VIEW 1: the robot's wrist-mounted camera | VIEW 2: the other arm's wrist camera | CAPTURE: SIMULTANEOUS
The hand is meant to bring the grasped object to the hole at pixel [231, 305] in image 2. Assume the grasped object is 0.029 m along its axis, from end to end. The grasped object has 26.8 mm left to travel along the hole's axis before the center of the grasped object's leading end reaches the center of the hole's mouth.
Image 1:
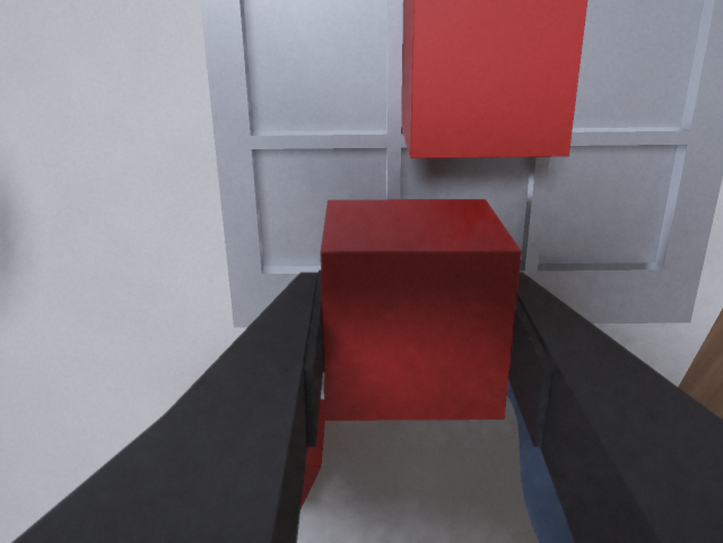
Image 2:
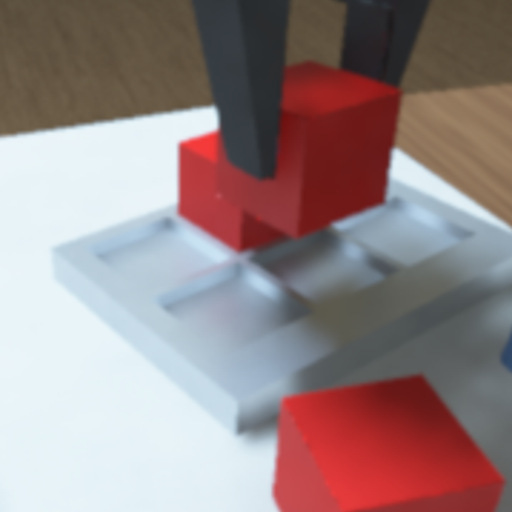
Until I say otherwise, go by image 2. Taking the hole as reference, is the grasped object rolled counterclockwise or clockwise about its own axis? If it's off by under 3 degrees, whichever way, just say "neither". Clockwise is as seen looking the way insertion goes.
neither
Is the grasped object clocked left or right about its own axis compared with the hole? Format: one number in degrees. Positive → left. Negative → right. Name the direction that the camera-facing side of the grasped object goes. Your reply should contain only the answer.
0.6
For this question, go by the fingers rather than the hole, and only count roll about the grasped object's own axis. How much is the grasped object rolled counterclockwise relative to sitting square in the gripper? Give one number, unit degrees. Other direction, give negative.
0.0
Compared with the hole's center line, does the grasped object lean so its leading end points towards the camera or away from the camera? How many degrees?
Towards, 1.5 degrees
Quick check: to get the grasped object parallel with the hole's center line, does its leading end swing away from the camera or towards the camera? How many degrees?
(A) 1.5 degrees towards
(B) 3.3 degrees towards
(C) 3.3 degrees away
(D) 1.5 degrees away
D
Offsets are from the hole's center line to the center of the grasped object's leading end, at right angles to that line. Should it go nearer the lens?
Yes
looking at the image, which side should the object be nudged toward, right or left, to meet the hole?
left
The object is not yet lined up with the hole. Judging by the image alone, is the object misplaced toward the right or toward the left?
Toward the right
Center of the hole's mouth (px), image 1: (321, 213)
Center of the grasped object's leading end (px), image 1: (404, 272)
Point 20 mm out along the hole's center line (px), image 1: (316, 244)
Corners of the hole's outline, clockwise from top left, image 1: (251, 149), (387, 147), (386, 272), (261, 273)
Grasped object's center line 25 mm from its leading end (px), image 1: (415, 330)
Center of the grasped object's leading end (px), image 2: (299, 199)
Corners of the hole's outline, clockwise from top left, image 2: (150, 298), (237, 262), (314, 312), (223, 355)
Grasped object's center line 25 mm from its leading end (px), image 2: (307, 101)
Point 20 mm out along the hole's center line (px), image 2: (234, 239)
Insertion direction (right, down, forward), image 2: [0.01, 0.80, 0.60]
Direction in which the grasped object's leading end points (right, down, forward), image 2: [0.01, 0.82, 0.58]
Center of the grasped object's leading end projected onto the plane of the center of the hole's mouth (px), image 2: (290, 288)
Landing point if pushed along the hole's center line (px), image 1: (397, 226)
